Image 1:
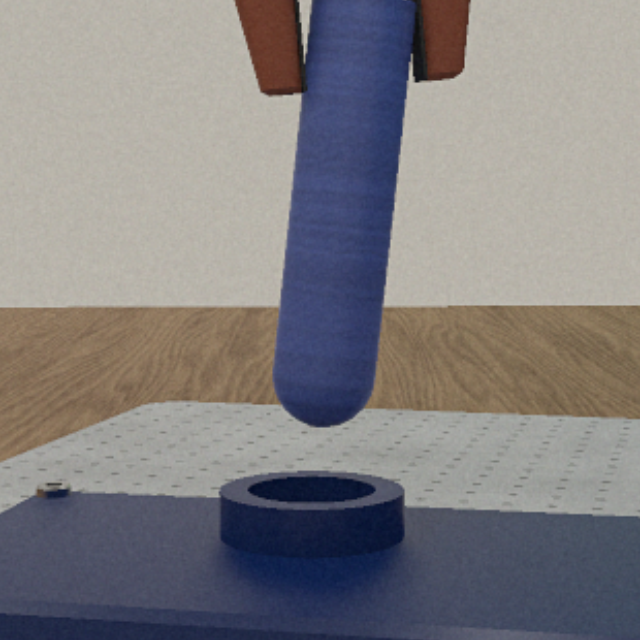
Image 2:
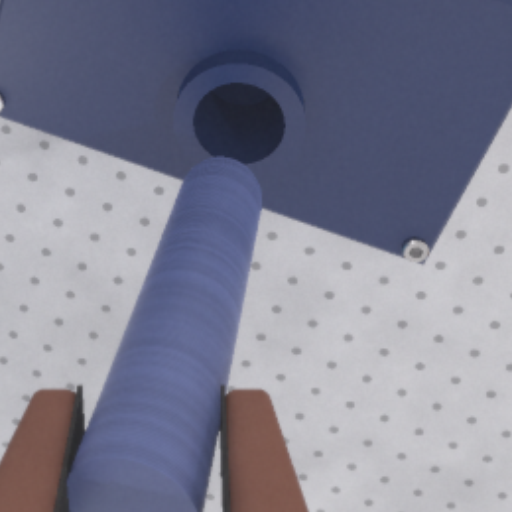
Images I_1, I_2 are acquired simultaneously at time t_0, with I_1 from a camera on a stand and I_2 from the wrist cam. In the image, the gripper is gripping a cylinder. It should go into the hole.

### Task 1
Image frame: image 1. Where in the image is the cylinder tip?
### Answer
(318, 425)
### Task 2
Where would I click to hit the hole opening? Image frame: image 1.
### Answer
(311, 489)
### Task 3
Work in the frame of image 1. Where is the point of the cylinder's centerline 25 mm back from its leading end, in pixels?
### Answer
(333, 289)
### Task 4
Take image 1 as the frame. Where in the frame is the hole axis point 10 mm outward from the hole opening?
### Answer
(311, 433)
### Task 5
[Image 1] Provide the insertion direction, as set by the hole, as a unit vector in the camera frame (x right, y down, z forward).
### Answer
[0.00, 1.00, 0.09]
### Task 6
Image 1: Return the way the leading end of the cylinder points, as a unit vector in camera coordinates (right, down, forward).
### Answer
[-0.11, 0.99, 0.07]
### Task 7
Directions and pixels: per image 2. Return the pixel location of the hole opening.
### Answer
(238, 124)
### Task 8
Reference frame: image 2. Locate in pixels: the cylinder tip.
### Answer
(227, 176)
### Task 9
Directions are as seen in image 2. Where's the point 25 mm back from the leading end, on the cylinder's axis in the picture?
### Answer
(206, 247)
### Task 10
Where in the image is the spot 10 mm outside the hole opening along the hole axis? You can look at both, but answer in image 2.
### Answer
(237, 146)
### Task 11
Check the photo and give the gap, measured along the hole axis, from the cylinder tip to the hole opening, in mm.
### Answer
10
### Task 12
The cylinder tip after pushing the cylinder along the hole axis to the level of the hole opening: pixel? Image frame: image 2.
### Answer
(229, 153)
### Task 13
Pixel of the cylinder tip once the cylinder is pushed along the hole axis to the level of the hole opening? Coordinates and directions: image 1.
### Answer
(318, 479)
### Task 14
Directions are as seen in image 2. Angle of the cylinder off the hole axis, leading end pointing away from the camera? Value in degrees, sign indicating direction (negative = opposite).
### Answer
-1
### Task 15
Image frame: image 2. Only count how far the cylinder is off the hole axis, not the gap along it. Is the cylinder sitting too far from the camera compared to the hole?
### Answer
Yes
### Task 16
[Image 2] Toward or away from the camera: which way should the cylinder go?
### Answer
Toward the camera
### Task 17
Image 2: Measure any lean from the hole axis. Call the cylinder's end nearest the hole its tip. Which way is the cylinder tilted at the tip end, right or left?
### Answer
Right
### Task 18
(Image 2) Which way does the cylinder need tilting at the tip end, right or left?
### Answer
Left
